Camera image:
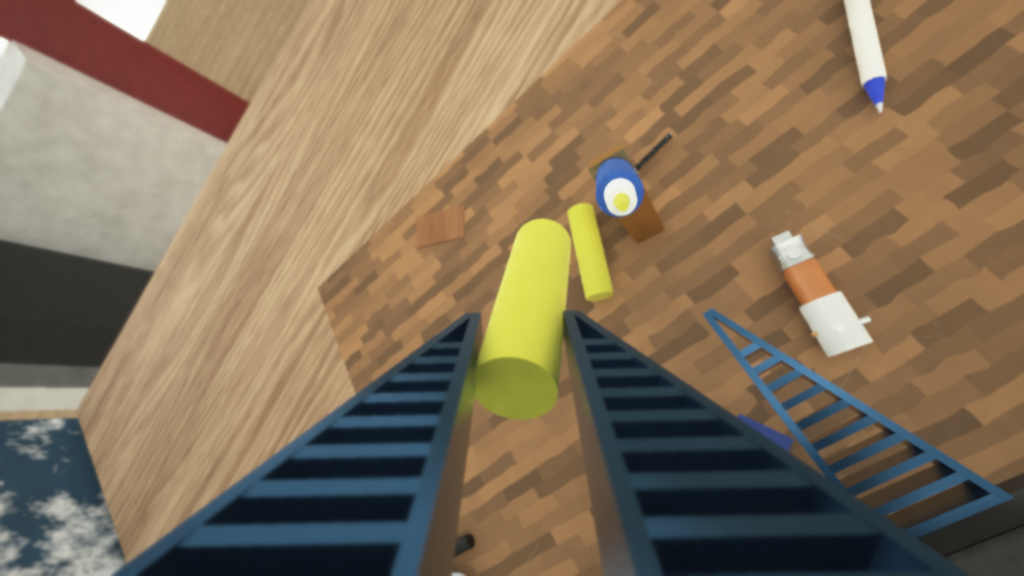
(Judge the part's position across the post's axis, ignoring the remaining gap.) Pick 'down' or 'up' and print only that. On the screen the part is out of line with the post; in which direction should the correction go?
up
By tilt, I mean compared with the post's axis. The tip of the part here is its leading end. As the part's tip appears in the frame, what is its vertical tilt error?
Tip tilted up
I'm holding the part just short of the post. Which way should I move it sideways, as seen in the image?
Right.
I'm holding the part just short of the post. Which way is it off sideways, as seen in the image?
Left.
